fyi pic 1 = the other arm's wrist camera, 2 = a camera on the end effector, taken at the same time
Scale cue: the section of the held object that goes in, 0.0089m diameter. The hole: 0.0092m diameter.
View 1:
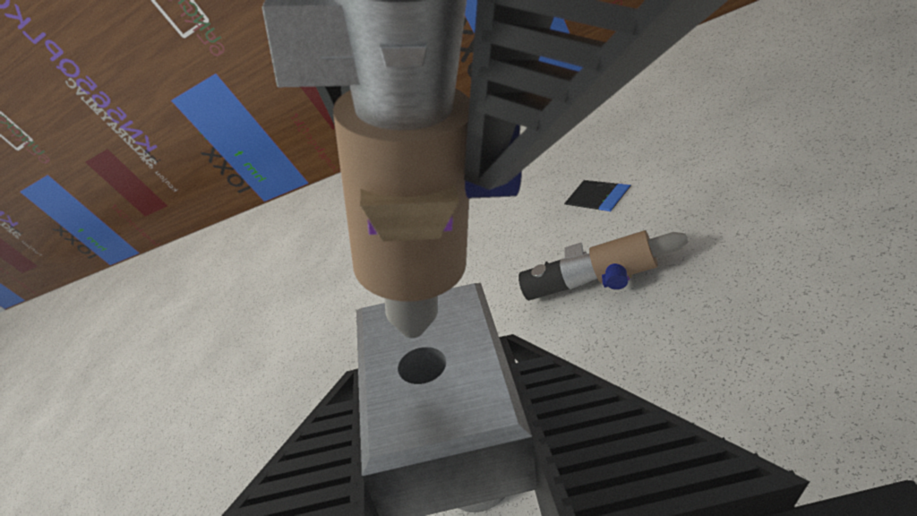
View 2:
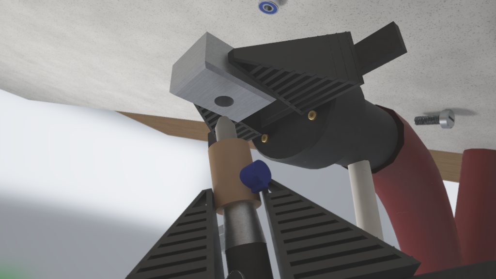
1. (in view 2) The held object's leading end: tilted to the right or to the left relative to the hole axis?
Left
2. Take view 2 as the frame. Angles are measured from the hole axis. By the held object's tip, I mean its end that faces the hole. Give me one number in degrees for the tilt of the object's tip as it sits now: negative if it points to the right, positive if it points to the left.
+9°
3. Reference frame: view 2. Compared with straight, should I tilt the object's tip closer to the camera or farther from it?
Closer to the camera.
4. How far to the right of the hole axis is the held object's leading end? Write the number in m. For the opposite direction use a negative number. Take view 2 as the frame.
0.000
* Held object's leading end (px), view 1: [412, 329]
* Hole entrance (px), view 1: [421, 365]
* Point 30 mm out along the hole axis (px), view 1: [387, 232]
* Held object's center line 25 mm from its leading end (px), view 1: [408, 213]
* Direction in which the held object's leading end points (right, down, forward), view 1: [-0.02, 0.76, 0.65]
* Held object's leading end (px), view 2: [223, 118]
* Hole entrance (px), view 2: [224, 101]
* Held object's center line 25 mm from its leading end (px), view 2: [232, 168]
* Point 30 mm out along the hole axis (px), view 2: [222, 161]
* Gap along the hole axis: 0.009 m
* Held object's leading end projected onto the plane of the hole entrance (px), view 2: [224, 101]
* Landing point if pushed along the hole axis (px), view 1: [421, 364]
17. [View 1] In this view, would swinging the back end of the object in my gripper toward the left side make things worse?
No
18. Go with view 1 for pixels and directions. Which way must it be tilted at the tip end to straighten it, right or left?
right
